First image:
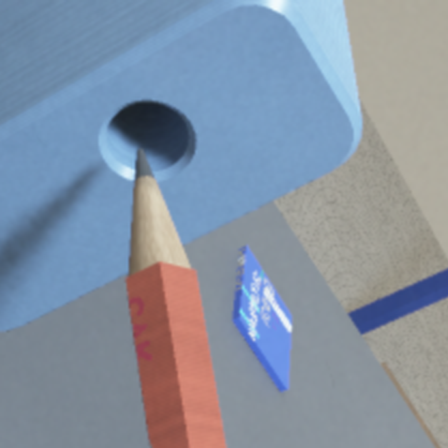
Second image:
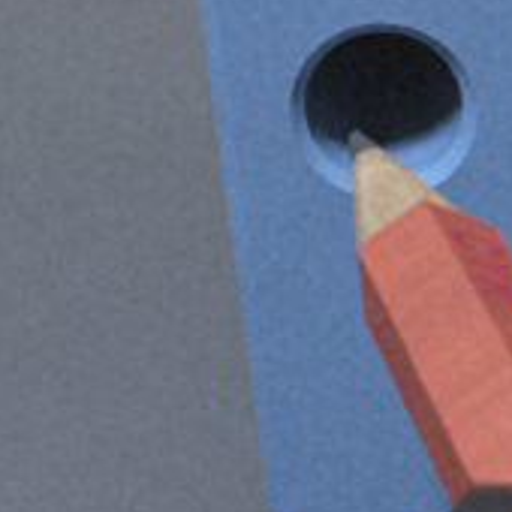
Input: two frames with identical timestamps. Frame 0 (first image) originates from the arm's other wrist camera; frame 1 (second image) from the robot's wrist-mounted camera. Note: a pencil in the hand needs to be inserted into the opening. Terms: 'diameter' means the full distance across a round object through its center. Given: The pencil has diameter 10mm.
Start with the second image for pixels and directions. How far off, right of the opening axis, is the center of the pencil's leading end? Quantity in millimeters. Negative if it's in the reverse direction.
-2

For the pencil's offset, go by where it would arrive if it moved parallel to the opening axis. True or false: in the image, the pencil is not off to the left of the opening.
False

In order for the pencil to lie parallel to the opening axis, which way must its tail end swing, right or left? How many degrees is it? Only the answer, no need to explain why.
left, 11.6°

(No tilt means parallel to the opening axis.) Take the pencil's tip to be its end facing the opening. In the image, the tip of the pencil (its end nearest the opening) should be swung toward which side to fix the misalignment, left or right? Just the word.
right
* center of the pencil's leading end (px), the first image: [140, 151]
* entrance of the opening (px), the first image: [147, 142]
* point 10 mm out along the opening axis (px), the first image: [149, 194]
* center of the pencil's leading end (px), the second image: [356, 138]
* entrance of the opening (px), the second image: [384, 113]
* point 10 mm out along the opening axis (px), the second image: [387, 174]
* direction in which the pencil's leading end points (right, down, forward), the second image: [-0.32, -0.57, 0.76]
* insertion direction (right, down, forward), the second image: [-0.12, -0.60, 0.79]
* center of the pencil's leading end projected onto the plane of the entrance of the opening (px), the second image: [355, 114]
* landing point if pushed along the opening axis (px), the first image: [139, 131]
